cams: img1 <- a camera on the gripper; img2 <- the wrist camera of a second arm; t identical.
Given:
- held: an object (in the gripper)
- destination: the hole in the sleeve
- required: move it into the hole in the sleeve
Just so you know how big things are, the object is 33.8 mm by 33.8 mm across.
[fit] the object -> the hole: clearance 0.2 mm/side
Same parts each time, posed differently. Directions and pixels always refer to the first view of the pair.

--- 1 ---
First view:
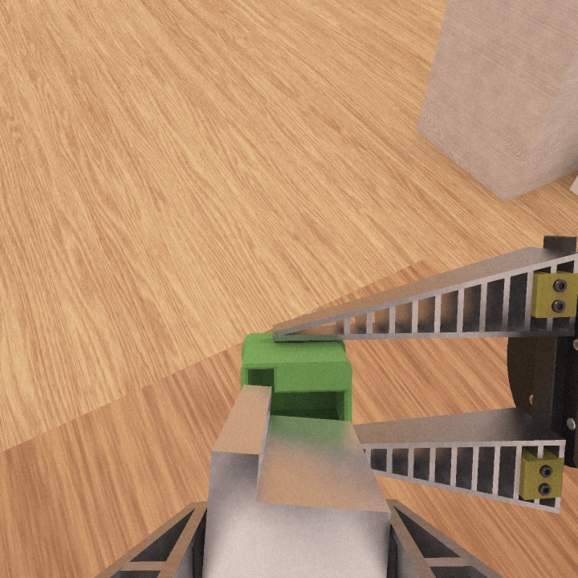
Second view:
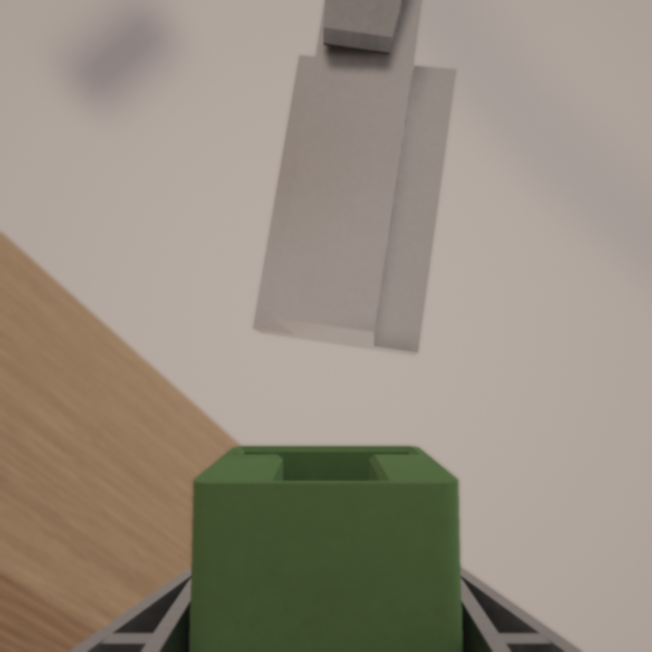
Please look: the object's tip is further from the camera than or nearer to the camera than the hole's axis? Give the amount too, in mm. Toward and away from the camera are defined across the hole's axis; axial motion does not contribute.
nearer, 1.0 mm
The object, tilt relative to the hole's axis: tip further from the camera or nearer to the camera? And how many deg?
further, 9°
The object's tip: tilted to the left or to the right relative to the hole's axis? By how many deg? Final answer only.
right, 1°
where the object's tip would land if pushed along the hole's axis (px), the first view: (291, 413)

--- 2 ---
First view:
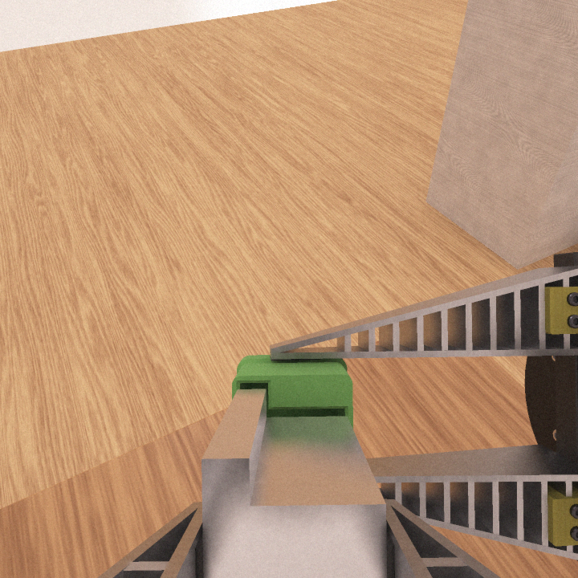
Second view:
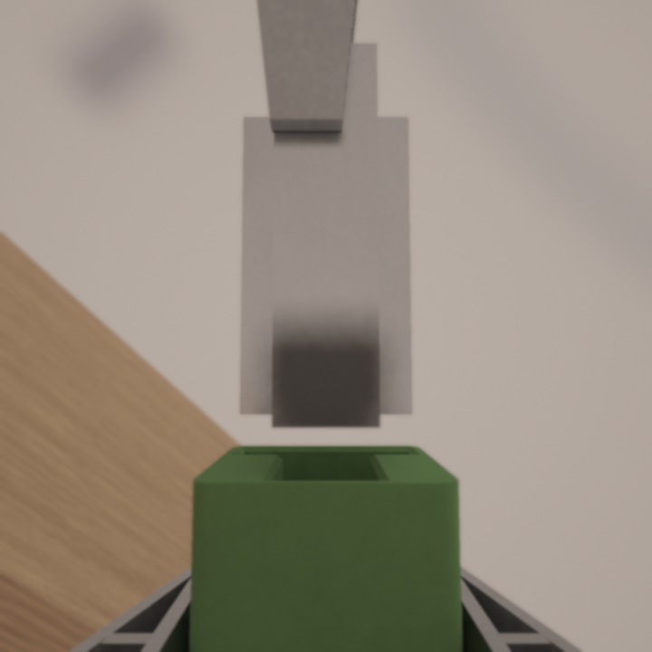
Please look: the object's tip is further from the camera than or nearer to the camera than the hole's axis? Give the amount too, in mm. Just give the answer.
0.0 mm
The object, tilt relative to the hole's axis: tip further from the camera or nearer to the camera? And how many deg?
0°
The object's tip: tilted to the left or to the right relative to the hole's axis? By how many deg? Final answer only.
0°
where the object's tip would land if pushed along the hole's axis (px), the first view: (293, 435)

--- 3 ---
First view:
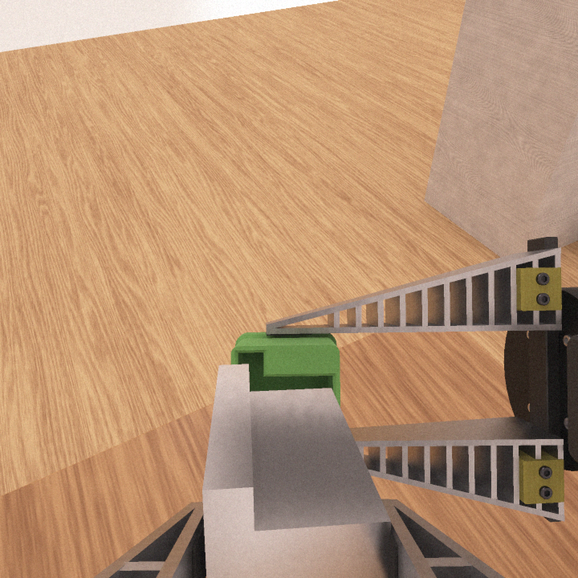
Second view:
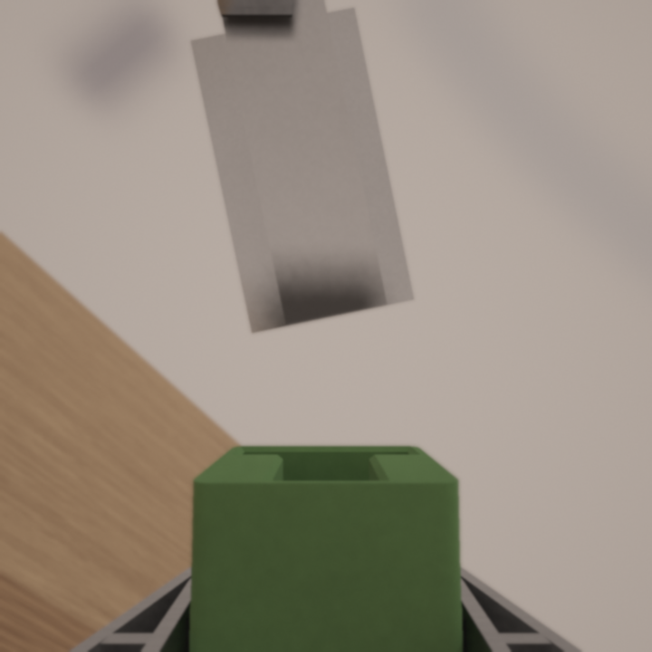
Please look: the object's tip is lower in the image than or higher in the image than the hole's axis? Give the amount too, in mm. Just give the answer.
higher, 1.5 mm
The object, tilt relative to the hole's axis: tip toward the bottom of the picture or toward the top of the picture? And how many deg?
up, 12°
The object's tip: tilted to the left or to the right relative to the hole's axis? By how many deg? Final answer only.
left, 6°
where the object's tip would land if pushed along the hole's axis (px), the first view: (278, 395)

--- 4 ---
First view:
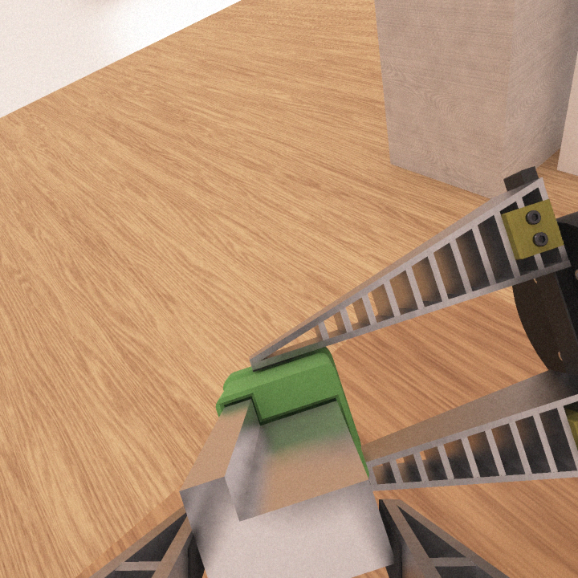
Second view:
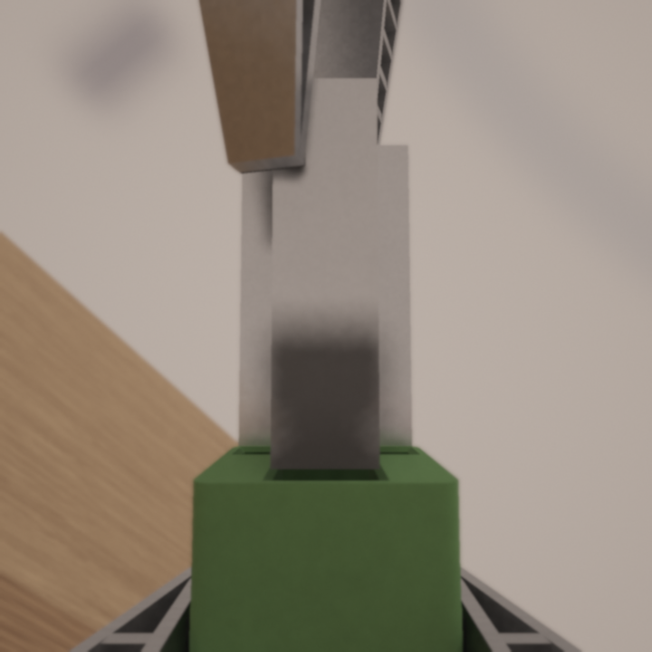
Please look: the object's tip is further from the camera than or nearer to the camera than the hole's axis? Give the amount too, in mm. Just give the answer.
further, 0.1 mm
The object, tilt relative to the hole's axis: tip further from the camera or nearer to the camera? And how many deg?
0°
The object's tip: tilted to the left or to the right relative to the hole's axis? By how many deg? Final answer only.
0°
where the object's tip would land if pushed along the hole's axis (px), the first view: (293, 440)
